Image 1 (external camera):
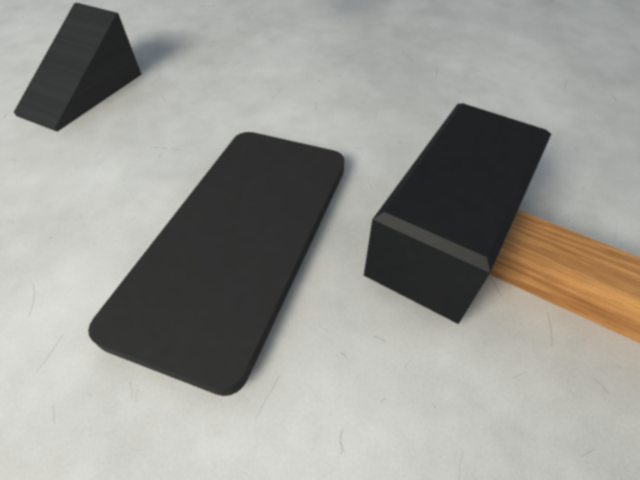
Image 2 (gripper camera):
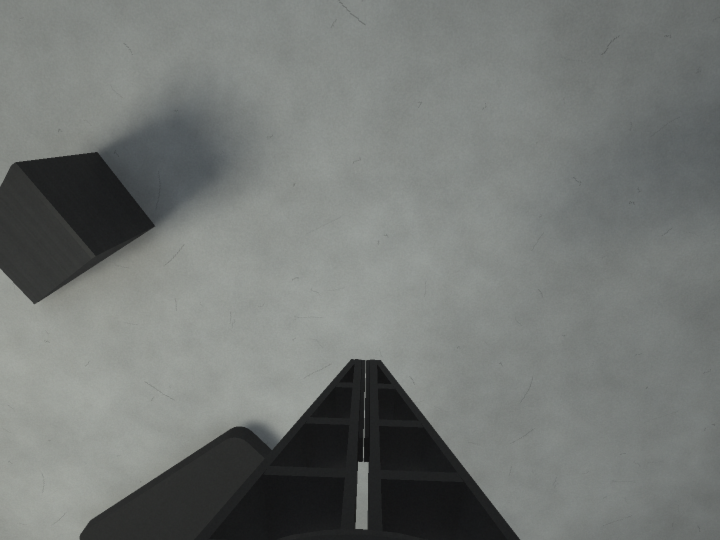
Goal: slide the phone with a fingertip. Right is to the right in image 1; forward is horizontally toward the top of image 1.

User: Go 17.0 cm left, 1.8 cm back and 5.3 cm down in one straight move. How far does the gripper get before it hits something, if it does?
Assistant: About 11.4 cm
